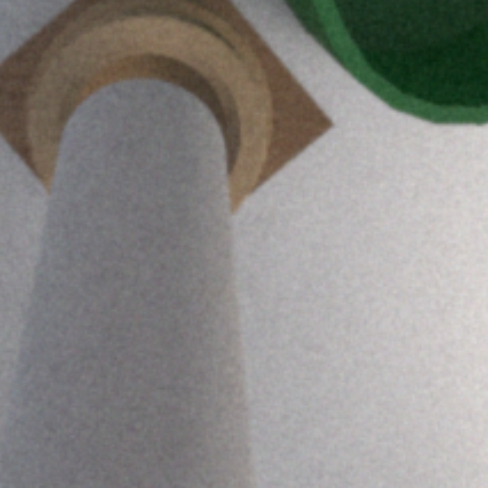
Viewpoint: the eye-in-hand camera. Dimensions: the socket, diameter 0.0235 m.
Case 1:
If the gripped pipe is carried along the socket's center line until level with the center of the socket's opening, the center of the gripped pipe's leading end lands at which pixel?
[143, 141]

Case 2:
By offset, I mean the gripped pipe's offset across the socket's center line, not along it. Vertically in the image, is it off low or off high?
Low

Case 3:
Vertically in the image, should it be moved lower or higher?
Higher

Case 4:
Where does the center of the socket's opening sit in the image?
[148, 133]

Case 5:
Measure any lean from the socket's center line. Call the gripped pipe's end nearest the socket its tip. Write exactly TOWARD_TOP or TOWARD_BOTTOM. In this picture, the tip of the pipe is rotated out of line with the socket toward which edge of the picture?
TOWARD_TOP

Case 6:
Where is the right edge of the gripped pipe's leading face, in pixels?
[225, 157]

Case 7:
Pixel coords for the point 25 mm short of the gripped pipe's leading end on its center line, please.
[138, 235]

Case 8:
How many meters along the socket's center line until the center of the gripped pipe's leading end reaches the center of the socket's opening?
Unclear when looking along the axis: roughly 0.001 to 0.023 m. A look from the side would help.

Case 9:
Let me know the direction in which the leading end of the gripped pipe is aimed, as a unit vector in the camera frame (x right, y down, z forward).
[0.00, -0.34, 0.94]

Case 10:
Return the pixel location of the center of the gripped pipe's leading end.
[142, 156]

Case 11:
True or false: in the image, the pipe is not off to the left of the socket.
False

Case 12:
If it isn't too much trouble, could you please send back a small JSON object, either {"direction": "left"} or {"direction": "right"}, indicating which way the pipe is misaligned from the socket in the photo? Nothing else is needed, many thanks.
{"direction": "left"}
